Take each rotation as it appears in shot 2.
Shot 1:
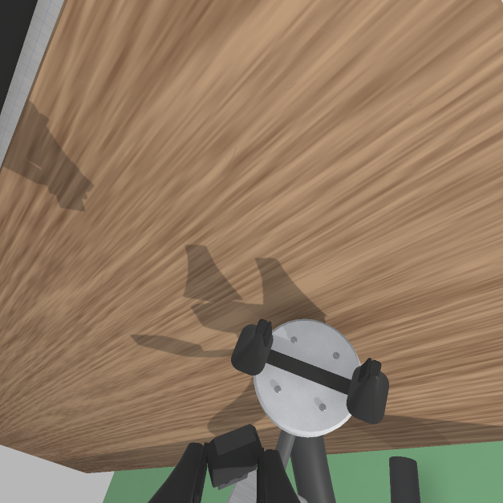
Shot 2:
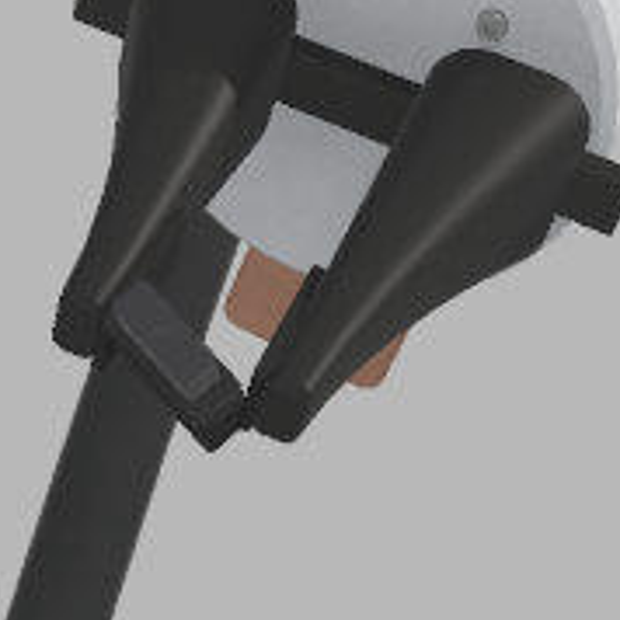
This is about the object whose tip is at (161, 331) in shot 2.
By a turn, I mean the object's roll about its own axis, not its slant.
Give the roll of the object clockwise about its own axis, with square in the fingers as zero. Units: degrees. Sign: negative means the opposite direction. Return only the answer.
24
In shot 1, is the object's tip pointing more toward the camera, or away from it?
Away
